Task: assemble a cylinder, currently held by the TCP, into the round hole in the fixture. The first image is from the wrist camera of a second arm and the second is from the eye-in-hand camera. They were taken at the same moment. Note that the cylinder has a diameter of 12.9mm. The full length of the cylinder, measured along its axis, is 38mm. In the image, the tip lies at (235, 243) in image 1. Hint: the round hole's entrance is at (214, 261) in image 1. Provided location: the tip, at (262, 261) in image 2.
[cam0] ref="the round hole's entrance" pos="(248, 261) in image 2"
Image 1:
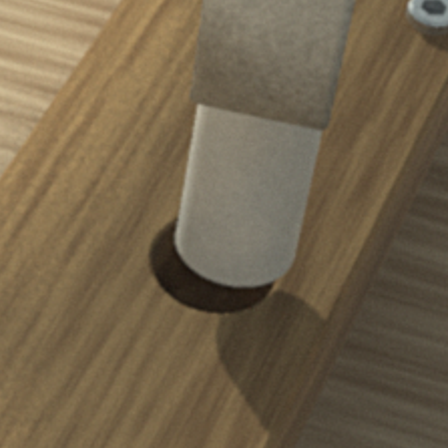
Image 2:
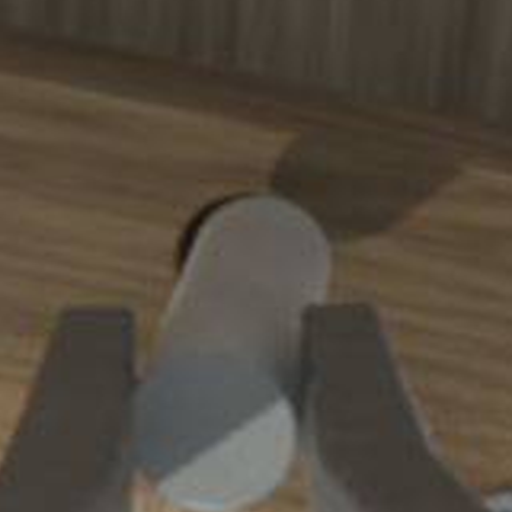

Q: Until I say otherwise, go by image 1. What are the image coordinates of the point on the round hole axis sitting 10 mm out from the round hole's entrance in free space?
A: (225, 200)

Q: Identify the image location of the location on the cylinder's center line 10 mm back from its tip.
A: (249, 174)

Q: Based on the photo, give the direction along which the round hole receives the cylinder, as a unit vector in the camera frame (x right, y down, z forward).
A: [-0.10, 0.71, 0.69]

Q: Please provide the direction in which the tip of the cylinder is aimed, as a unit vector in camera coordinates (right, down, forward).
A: [-0.13, 0.78, 0.62]

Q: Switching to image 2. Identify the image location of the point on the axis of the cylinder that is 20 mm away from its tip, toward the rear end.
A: (237, 342)

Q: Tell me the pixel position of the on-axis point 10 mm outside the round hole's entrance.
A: (247, 299)

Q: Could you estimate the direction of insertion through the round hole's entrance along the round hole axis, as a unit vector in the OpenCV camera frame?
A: [0.02, -0.21, 0.98]

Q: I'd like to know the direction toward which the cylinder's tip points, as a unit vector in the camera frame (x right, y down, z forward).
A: [0.12, -0.20, 0.97]

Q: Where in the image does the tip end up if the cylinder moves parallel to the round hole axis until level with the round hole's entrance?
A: (262, 243)

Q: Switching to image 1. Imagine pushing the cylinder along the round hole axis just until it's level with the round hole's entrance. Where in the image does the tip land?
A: (229, 274)

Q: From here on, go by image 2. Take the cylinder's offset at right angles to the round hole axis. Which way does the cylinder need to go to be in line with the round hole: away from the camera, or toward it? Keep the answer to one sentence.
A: It needs to go away from the camera.

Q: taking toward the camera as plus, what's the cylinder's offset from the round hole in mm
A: +1.9 mm
